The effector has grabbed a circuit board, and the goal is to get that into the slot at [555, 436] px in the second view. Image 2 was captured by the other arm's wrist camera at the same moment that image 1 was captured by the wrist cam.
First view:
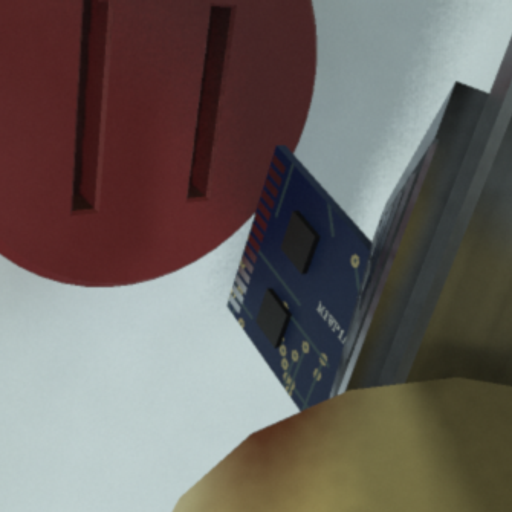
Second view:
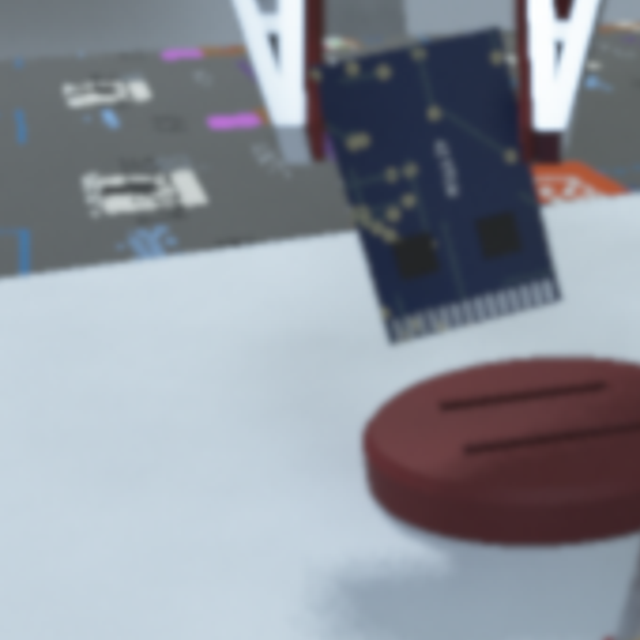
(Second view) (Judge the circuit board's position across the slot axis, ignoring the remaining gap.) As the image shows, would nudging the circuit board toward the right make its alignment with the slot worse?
No
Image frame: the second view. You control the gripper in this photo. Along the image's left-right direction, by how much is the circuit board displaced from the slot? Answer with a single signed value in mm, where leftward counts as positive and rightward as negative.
+12.1 mm
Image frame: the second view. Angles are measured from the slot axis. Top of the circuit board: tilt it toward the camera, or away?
Toward
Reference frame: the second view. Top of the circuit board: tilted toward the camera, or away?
Away
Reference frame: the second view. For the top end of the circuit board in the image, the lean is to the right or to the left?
left
